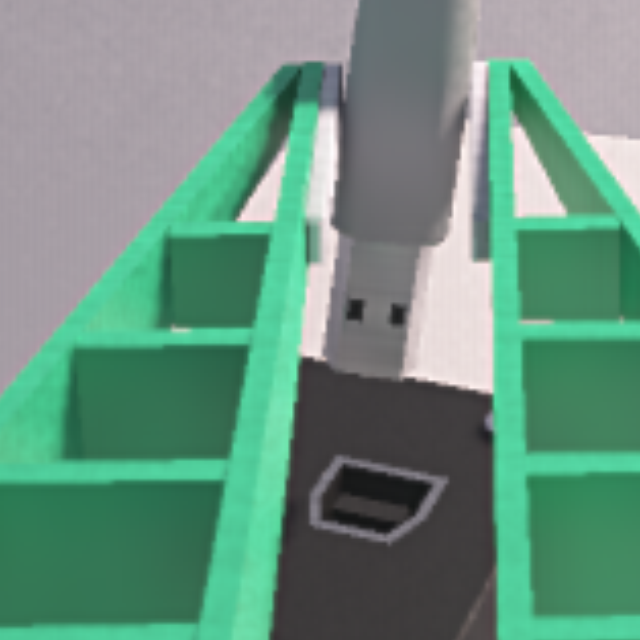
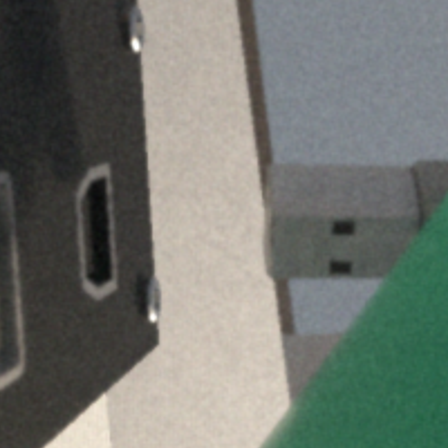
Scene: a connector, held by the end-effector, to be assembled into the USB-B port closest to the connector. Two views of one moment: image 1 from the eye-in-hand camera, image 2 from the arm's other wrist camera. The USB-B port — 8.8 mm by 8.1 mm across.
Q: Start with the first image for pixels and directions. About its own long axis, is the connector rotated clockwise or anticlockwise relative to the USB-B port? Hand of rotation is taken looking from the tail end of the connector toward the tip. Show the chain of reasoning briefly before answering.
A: Across its tip, its midline runs from x=322, y=354 to x=415, y=367
Matched to the USB-B port, that would run from x=325, y=349 to x=412, y=372
So it's rolled about 20° anticlockwise
Answer: Anticlockwise
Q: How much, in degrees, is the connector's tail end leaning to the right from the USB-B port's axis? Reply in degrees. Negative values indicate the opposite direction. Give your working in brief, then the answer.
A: Tip at x=368, y=360
30 mm back along its center line: x=417, y=15
If it were straight, that would be at x=363, y=33
The difference has a component of 55.7 px to the right
At about 12.27 px/mm, that's 55.7 / 12.27 = 4.5 mm
Its tail end leans asin(4.5 / 30) = 9° that way, so its tip points to the left
Answer: 9
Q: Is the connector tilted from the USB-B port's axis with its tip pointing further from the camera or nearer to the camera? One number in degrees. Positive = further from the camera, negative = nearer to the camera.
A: -10
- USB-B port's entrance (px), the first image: x=371, y=500
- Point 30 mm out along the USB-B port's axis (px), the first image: x=365, y=187
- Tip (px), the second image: x=267, y=226
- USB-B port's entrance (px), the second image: x=96, y=233
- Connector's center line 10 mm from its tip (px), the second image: x=389, y=227
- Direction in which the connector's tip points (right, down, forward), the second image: [-0.97, -0.01, -0.25]
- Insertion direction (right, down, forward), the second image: [-1.00, 0.04, -0.03]
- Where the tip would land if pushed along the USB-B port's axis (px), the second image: x=96, y=233
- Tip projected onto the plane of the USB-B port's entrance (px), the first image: x=371, y=500
